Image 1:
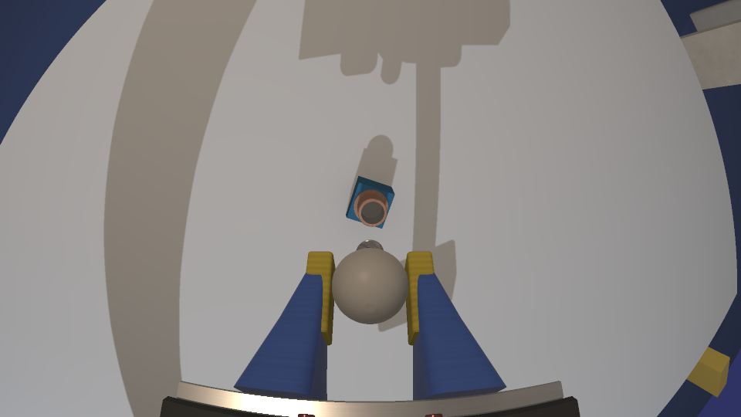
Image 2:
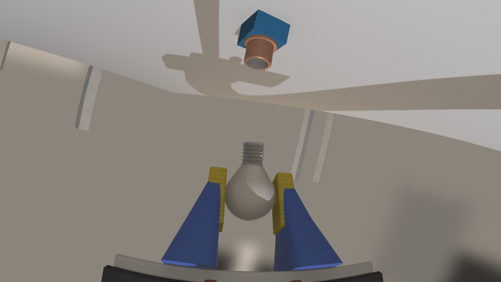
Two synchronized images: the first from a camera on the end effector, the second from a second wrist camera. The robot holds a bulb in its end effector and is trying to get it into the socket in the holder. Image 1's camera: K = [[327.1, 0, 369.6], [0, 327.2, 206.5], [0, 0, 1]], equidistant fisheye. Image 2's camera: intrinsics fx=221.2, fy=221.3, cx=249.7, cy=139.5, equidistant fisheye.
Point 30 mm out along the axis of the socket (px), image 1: (377, 230)
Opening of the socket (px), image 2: (257, 63)
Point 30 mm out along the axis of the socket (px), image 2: (249, 110)
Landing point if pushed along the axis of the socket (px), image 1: (363, 218)
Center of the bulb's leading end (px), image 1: (370, 251)
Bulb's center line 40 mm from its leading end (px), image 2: (247, 218)
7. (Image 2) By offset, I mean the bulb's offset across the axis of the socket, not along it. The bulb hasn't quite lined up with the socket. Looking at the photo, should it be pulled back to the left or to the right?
It should be pulled back to the left.
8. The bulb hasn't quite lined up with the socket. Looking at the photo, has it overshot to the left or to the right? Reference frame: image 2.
It has overshot to the right.
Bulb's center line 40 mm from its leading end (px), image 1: (370, 306)
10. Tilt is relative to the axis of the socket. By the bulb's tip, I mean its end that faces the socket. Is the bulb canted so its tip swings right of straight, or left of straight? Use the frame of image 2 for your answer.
Left
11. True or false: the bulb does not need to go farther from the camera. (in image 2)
False
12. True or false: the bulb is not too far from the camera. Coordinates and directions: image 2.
True
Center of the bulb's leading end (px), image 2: (254, 143)
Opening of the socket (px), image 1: (372, 213)
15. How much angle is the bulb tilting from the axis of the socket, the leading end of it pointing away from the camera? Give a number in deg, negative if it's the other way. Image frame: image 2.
2
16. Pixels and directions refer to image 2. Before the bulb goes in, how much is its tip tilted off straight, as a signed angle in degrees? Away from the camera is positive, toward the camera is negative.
+2°
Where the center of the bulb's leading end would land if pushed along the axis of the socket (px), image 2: (266, 63)
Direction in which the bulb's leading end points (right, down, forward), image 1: [0.00, -0.31, 0.95]
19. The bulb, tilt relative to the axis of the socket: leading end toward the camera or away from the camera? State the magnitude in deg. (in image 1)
Toward, 2°
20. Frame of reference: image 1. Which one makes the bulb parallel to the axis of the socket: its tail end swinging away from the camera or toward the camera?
Toward
